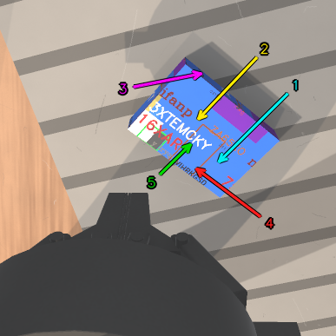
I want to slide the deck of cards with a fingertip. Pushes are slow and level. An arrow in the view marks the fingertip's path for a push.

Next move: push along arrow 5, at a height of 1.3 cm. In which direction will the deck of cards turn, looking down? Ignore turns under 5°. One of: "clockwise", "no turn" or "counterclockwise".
no turn
